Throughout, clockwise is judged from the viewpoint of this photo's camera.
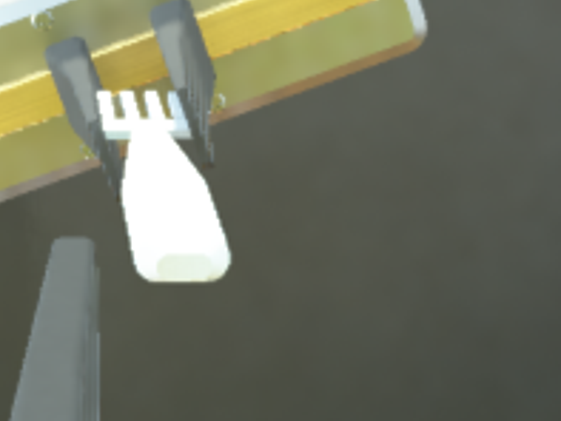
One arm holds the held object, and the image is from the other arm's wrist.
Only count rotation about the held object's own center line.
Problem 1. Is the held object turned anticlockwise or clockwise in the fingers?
clockwise

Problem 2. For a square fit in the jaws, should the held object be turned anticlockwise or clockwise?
anticlockwise
